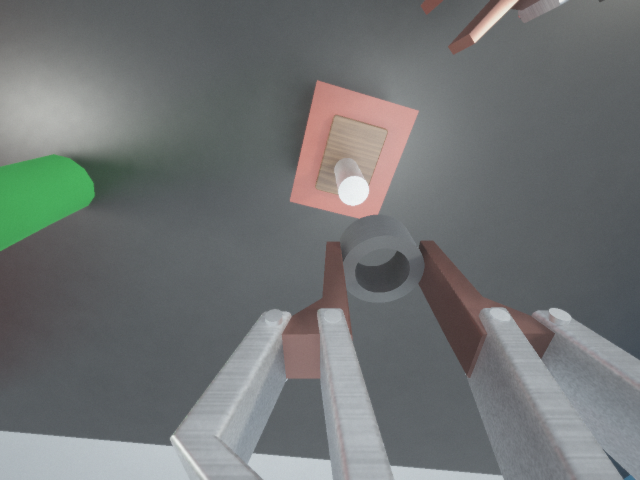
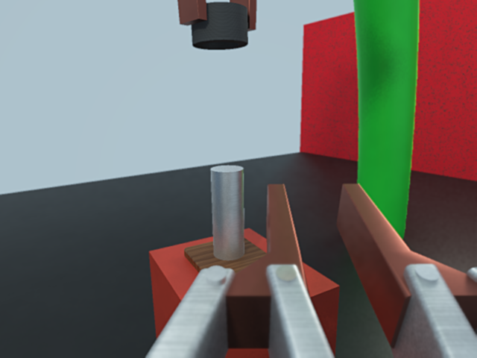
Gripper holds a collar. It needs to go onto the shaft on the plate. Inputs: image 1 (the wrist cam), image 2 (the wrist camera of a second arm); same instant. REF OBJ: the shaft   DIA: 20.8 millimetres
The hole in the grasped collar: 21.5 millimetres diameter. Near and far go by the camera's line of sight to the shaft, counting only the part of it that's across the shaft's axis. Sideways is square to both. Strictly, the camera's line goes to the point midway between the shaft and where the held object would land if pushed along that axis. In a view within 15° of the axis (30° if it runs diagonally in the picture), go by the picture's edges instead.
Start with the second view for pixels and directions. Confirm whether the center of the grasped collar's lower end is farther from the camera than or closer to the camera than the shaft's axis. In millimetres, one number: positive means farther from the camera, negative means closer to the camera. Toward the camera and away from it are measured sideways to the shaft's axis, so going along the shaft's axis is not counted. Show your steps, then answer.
The second view: leading end at (220, 45), shaft at (227, 168)
The first view: leading end at (374, 246), shaft at (353, 191)
Let g be the gap along the axis, d the offset away from the second view's camera, and s the offset to the right in the second view
s ≈ -2.3 mm
In the second view it looks 71.9 mm out along the axis: 0.98 g + 0.21 d = 71.9
In the first view it looks 0.5 mm across the axis (right is positive): -0.89 d - 0.46 s = 0.5
Solving: g = 73.2 mm, d = 0.6 mm
So: 0.6
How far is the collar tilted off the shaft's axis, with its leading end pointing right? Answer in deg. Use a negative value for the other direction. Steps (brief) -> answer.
Leading end at (220, 45)
10 mm back along its center line: (219, 27)
If it were straight, that would be at (219, 26)
The difference has a component of 0.3 px left
At about 1.74 px/mm, that's 0.3 / 1.74 = 0.2 mm
Its tail end leans asin(0.2 / 10) = 1° that way, so its leading end points right
So: 1
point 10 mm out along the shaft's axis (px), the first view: (355, 196)
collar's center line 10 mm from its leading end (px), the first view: (378, 259)
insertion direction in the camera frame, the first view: [0.01, -0.47, 0.88]
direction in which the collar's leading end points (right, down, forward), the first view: [0.01, -0.49, 0.87]
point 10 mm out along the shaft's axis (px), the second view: (226, 153)
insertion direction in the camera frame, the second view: [0.01, 0.97, 0.24]
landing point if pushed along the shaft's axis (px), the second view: (223, 168)
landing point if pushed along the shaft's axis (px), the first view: (355, 193)
